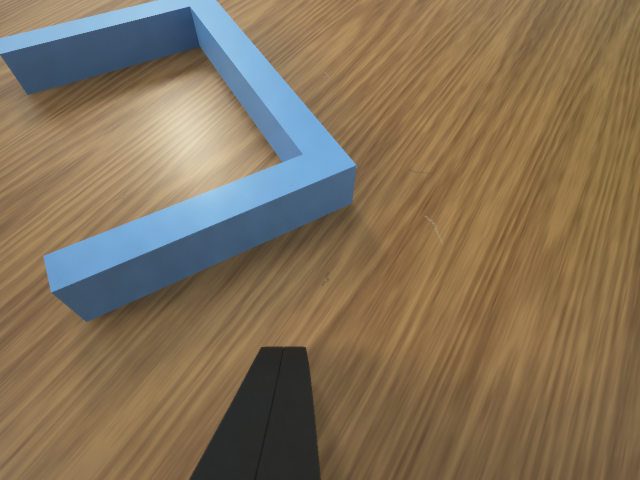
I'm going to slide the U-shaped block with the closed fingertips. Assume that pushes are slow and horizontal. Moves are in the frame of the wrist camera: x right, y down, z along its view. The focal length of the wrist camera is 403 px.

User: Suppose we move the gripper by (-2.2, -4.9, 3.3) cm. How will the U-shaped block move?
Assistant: It slides along with almost no turn.

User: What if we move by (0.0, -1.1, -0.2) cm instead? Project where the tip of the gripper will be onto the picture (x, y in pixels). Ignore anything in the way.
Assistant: (283, 316)

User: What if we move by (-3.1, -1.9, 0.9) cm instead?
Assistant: (192, 286)
